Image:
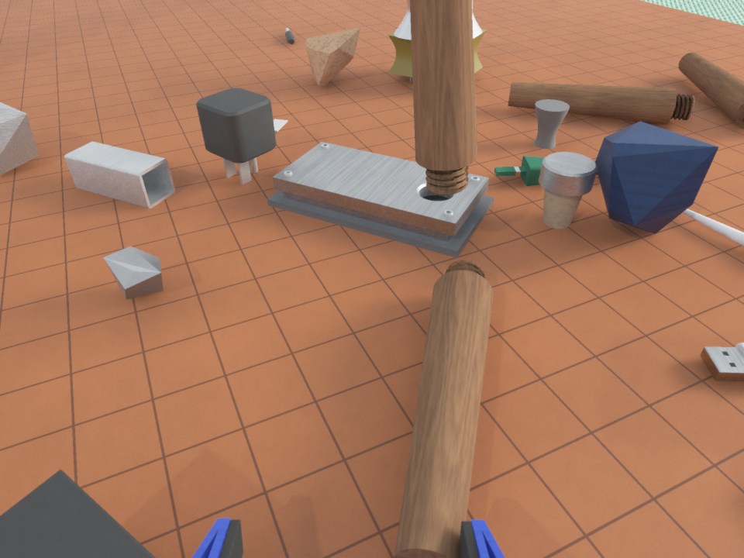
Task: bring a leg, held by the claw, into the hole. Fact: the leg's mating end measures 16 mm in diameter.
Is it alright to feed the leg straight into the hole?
No. Swing the leg's tail end 6 degrees to the right, pivoting on its leading end. Move the leg 4.4 mm to the left and 45.4 mm further from the camera. Then guide it straight in.
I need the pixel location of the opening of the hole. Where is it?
[436, 191]
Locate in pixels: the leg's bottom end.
[447, 185]
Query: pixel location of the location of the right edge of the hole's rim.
[453, 192]
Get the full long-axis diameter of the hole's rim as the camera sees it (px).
35
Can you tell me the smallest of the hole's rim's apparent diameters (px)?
17
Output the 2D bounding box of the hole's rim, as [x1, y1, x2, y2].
[418, 183, 453, 200]
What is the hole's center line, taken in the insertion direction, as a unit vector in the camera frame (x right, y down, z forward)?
[0.01, 0.79, 0.62]
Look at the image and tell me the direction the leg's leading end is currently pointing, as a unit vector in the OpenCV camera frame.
[0.12, 0.79, 0.60]
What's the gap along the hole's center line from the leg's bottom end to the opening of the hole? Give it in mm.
27.9 mm
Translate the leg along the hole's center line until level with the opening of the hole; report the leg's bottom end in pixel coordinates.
[442, 246]
